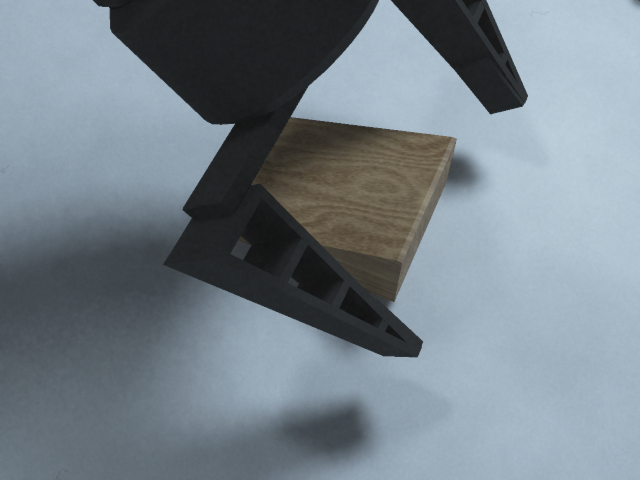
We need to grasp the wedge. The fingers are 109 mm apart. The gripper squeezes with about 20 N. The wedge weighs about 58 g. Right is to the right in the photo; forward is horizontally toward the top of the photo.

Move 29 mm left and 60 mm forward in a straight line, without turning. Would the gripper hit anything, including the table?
Yes
